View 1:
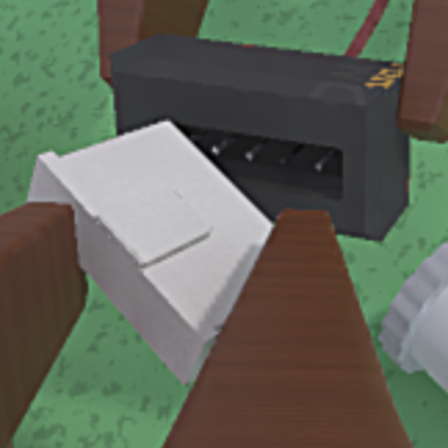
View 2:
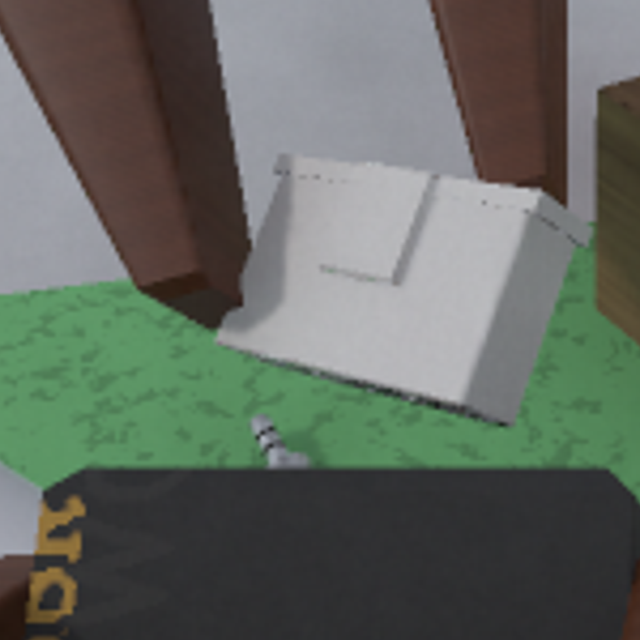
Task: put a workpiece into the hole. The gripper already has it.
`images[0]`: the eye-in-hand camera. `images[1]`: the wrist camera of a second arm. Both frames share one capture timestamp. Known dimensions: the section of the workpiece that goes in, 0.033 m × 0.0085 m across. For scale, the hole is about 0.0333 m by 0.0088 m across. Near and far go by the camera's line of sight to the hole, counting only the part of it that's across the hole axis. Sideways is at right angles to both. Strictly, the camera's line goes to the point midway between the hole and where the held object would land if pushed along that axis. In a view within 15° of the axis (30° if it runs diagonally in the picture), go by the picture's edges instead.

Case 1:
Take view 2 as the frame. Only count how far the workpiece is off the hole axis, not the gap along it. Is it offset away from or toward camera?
Away

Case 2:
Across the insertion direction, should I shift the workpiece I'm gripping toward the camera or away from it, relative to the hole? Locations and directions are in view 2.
I should shift it toward the camera.

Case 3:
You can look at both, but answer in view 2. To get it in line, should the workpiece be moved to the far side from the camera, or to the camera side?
To the camera side, 4 mm.

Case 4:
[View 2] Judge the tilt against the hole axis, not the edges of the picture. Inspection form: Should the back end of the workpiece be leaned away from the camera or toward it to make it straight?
The back end should be leaned 5° away from the camera.

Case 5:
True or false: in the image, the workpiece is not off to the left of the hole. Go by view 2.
False

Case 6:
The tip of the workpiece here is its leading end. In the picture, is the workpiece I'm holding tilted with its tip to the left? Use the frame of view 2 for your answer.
Yes

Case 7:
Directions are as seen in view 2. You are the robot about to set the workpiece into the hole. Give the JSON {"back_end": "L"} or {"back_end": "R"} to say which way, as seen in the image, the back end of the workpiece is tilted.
{"back_end": "R"}
